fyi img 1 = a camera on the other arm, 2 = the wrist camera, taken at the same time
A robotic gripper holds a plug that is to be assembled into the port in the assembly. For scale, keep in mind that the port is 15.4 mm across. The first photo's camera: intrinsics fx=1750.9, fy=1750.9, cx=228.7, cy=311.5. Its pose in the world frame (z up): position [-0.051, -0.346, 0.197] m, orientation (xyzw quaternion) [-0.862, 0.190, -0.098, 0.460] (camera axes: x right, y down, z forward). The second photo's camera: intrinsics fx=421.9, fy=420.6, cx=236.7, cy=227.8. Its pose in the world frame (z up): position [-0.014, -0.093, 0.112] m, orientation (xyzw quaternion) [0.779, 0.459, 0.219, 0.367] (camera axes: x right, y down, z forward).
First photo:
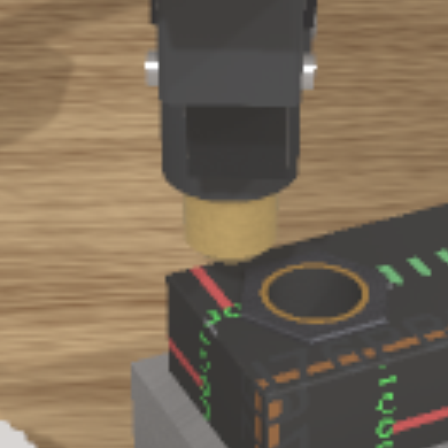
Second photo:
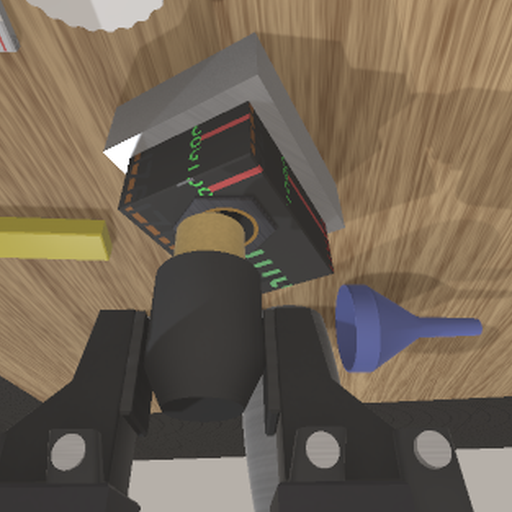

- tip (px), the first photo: (230, 245)
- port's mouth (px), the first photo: (314, 292)
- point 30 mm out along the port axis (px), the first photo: (318, 127)
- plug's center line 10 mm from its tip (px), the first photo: (230, 190)
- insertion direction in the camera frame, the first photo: [0.01, 0.83, 0.56]
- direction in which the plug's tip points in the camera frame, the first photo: [0.01, 0.83, 0.56]
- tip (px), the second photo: (211, 227)
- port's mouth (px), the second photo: (224, 230)
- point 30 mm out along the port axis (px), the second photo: (222, 337)
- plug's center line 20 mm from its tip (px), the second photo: (207, 308)
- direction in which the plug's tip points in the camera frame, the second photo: [0.00, -0.77, 0.63]
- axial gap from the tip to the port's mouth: 10 mm
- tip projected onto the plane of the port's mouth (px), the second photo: (212, 194)
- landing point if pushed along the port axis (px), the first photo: (231, 298)

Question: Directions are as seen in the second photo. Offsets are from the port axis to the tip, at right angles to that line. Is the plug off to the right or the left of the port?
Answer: It's off to the left.

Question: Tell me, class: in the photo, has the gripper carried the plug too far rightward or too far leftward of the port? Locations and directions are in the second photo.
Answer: It has carried it too far leftward.

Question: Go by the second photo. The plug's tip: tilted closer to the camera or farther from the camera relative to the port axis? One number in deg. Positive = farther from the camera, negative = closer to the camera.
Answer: 0

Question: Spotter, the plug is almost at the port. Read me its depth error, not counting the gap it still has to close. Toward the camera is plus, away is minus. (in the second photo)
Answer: +13 mm
